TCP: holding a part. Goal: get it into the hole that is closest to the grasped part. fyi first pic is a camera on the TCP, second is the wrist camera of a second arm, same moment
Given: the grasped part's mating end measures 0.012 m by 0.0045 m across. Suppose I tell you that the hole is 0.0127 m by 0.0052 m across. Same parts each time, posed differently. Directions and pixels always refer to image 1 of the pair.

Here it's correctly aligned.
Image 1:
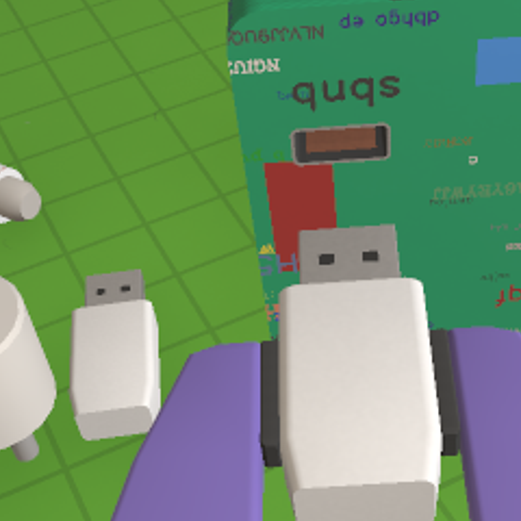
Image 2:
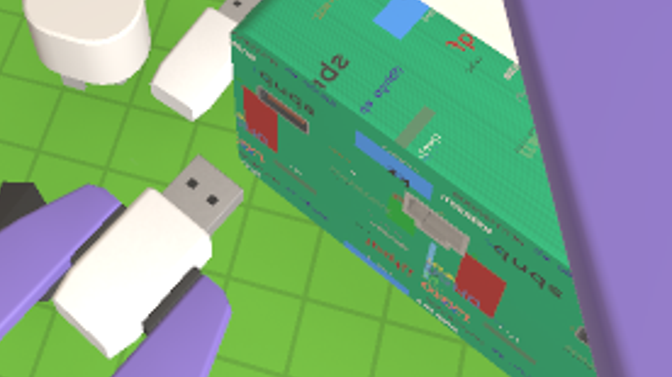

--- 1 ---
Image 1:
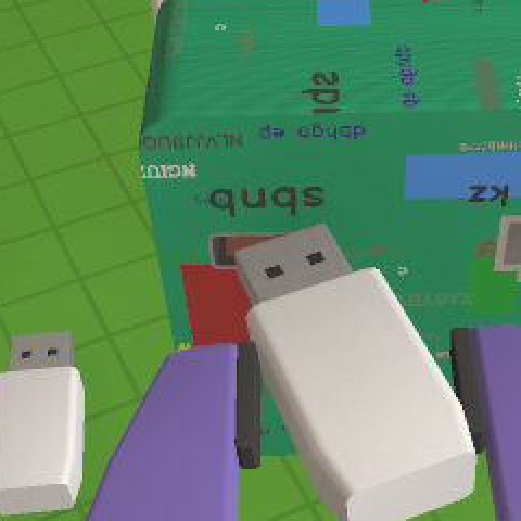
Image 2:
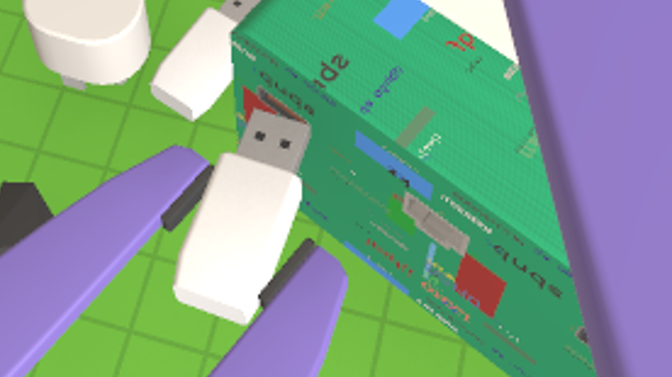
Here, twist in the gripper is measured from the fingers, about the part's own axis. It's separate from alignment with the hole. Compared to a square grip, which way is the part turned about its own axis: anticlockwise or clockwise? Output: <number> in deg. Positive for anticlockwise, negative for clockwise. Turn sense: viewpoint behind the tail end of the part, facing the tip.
0
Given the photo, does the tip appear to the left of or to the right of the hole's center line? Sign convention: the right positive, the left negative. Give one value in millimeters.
+2.4
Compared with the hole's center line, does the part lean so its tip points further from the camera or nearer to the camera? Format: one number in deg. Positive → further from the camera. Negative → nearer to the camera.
+2
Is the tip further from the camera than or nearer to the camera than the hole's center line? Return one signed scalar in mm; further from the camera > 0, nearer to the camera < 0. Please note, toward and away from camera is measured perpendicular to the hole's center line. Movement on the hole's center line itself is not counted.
-3.2
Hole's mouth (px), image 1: (262, 250)
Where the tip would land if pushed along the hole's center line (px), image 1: (281, 231)

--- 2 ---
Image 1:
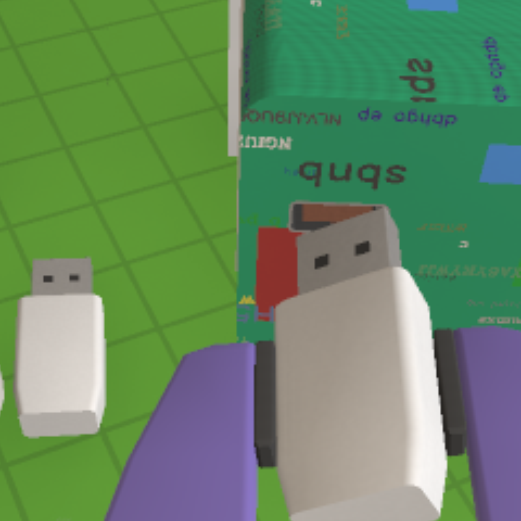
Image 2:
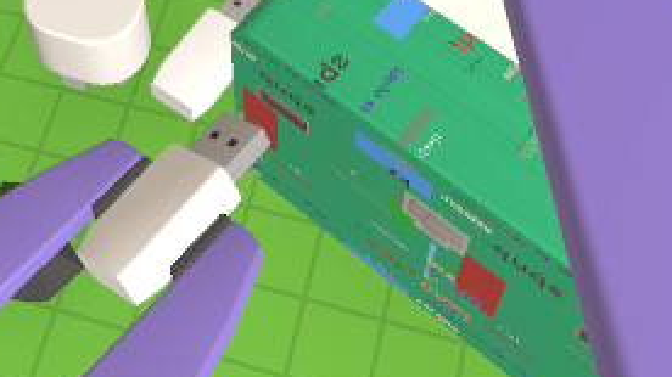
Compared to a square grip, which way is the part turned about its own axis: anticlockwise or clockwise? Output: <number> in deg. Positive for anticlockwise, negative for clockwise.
+20
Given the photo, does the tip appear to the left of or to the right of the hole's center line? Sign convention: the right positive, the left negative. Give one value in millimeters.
+1.1
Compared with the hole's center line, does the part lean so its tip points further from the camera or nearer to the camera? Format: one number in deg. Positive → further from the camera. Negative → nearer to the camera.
+1
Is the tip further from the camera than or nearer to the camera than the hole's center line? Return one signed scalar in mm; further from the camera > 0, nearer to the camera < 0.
-9.1
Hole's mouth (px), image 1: (338, 218)
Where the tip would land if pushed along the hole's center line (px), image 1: (344, 169)
